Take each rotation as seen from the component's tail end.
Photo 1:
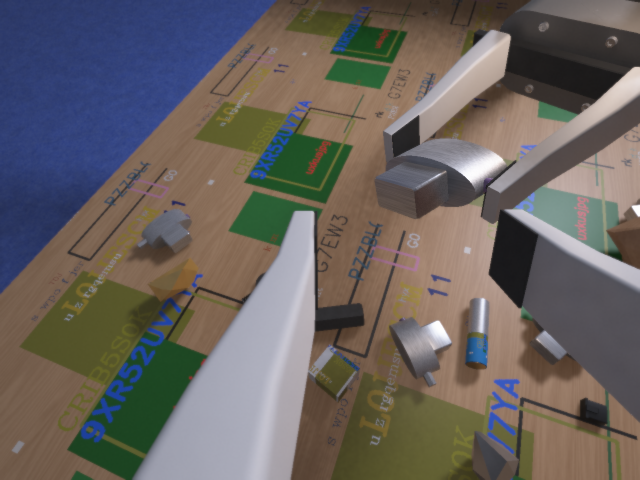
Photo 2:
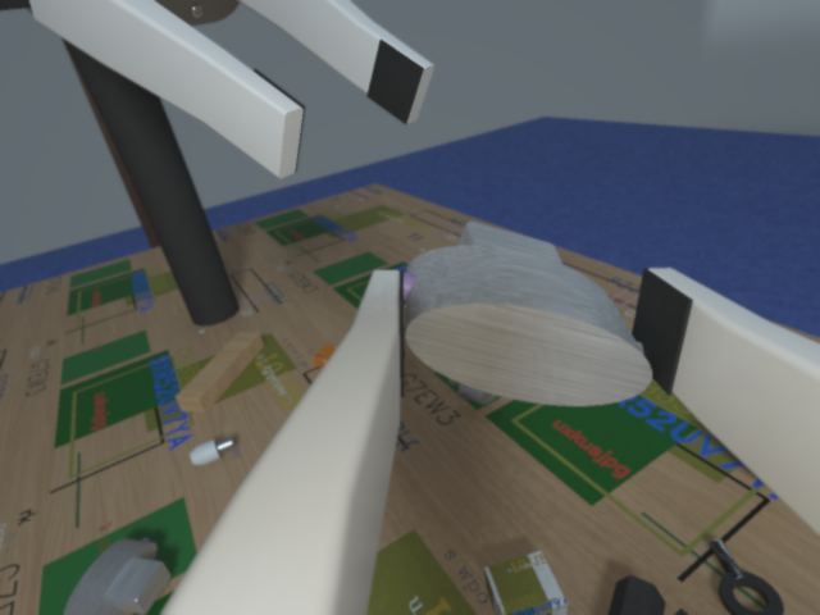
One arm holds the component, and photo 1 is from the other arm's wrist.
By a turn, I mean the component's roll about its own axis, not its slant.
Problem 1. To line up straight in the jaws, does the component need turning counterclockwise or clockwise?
Counterclockwise
